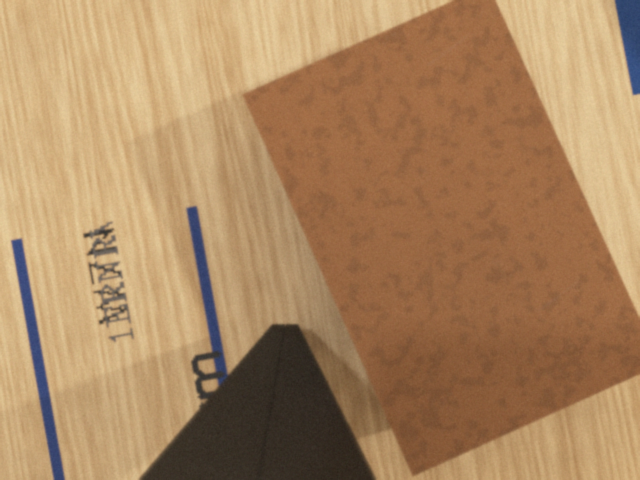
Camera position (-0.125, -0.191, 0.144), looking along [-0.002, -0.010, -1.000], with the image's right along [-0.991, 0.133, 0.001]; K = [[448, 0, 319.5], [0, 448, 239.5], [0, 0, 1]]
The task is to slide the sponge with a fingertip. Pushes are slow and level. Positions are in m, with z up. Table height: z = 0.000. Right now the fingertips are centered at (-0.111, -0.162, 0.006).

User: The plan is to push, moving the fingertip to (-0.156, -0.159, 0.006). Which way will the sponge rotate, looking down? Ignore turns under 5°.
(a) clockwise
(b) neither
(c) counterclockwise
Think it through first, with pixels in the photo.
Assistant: The push goes from (285, 344) to (434, 333).
In the photo, it goes mostly right.
The center of mass is at (435, 231). Projected to the push's height, it's at (428, 231).
The push's line passes below the center of mass.
Pushing right, below the center of mass, turns it counterclockwise.
Answer: c
